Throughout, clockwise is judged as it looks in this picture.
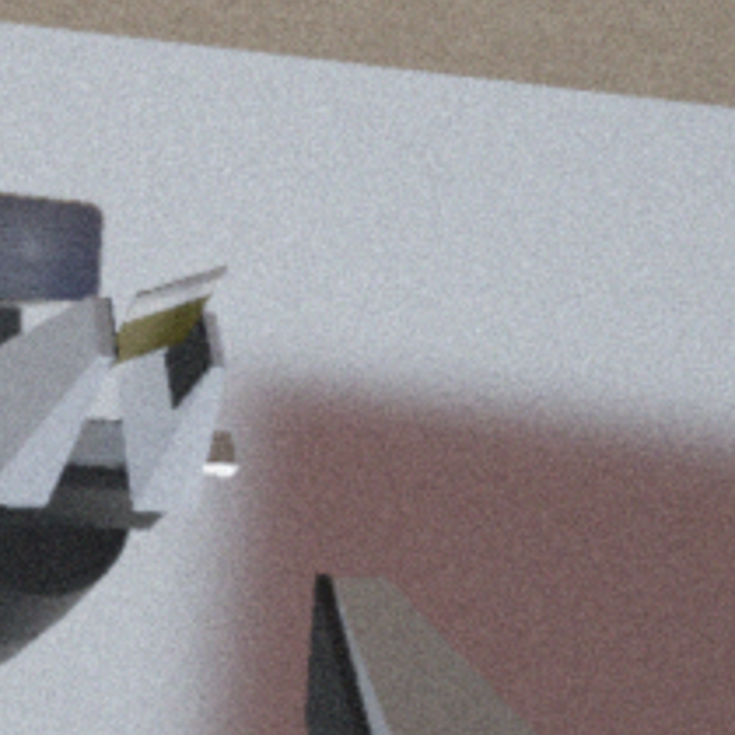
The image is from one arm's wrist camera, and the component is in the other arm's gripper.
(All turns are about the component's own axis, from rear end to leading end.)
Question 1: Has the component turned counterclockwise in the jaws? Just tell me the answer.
Yes
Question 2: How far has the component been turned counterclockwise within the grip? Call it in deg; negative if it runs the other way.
24
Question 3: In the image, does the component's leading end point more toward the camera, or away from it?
Toward
